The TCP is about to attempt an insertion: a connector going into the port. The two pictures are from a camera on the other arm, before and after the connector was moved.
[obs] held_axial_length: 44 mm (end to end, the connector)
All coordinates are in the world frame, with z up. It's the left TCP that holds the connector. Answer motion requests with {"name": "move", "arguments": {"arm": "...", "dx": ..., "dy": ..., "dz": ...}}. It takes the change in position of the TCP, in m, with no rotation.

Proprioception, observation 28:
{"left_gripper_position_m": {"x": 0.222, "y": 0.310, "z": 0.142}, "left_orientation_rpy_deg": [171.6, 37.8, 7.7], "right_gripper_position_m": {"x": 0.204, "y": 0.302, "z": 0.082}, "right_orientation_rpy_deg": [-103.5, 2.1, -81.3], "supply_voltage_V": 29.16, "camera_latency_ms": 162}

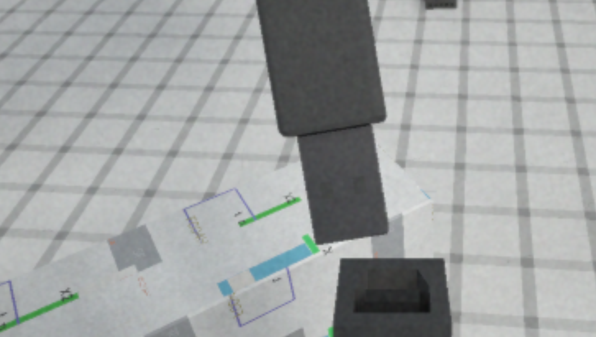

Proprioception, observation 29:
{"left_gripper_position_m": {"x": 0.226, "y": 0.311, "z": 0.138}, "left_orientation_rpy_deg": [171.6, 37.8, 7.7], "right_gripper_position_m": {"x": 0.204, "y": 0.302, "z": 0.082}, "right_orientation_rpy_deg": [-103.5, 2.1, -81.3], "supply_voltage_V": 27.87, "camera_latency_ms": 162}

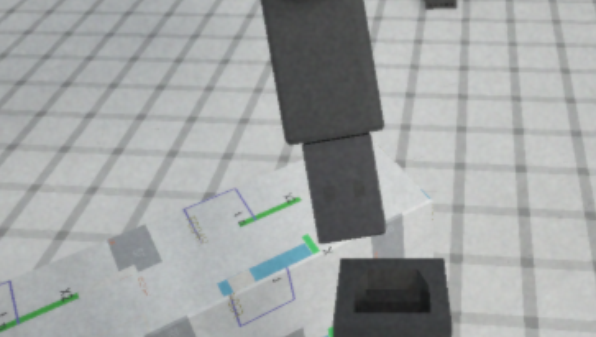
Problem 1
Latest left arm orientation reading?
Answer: [171.6, 37.8, 7.7]
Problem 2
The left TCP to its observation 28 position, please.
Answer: {"name": "move", "arguments": {"arm": "left", "dx": -0.004, "dy": -0.001, "dz": 0.004}}
